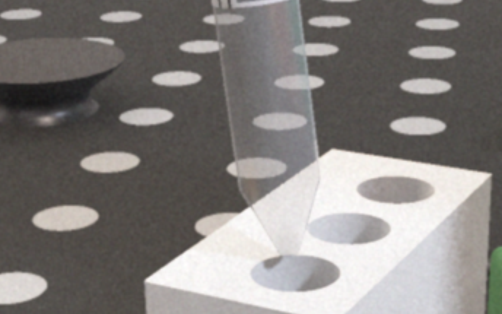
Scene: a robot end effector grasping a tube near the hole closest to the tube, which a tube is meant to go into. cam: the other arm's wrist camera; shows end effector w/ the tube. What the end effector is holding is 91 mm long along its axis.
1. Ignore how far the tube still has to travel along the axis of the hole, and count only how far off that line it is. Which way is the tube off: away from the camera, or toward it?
away
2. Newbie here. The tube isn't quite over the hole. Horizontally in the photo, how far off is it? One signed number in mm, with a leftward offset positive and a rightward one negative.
+1 mm
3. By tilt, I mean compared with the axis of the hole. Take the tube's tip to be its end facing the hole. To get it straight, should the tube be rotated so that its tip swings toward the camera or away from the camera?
Away from the camera
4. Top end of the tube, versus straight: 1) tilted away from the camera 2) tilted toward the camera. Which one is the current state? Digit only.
1
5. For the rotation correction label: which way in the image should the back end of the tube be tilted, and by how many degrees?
Right, 7°
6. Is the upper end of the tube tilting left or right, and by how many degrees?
Left, 7 degrees
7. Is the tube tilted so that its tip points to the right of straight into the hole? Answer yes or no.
yes
